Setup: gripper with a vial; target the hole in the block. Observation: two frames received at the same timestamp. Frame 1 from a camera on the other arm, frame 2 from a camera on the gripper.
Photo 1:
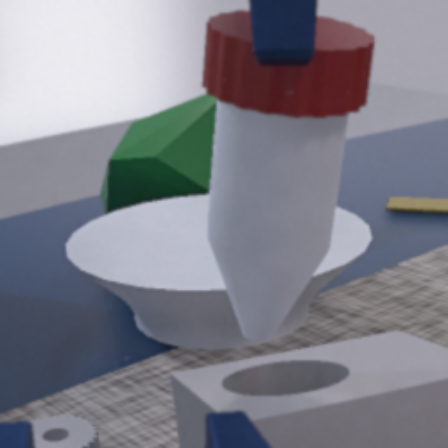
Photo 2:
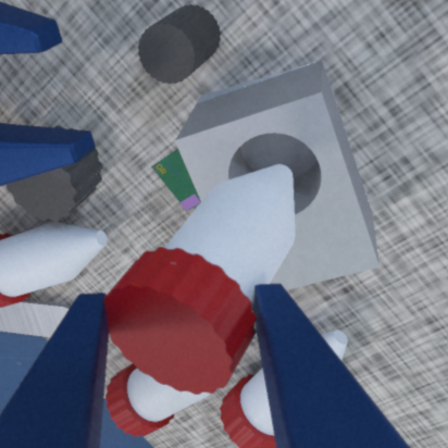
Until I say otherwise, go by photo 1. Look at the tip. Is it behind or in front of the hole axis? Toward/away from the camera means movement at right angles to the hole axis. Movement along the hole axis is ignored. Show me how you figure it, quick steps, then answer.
Photo 1: tip at (257, 333), hole at (285, 377)
Photo 2: tip at (282, 173), hole at (274, 177)
Let g be the gap along the axis, d the offset away from photo 1's camera, and s the offset to the right in photo 1
s ≈ -5.3 mm
In photo 1 it looks 10.4 mm out along the axis: 0.96 g + 0.26 d = 10.4
In photo 2 it looks 2.1 mm across the axis (right is positive): 0.99 d + 0.16 s = 2.1
Solving: g = 10.0 mm, d = 3.0 mm
Answer: Behind

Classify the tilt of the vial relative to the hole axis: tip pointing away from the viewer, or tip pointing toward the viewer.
Away

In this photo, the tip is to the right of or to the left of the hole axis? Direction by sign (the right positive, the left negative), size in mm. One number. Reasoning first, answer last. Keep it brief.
Tip at (257, 333), hole at (285, 377)
Gap along the axis ≈ 10.0 mm
Pushed straight in, it lands at (261, 376)
Its miss has a component of 23.4 px to the left
Scale that way ≈ 4.38 px/mm
Offset = 23.4 / 4.38 = 5.3 mm
Answer: -5.3

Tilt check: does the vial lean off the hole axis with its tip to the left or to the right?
Left
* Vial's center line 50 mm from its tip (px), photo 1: (281, 124)
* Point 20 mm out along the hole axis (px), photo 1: (276, 290)
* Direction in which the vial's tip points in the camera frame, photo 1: [-0.06, 0.87, 0.49]
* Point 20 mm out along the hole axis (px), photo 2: (269, 204)
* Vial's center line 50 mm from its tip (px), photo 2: (205, 283)
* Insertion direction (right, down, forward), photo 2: [0.14, -0.44, 0.89]
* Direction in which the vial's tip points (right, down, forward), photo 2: [0.43, -0.57, 0.70]
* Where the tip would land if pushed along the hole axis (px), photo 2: (284, 161)

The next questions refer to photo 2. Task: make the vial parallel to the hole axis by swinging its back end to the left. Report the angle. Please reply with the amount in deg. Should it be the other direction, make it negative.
-16
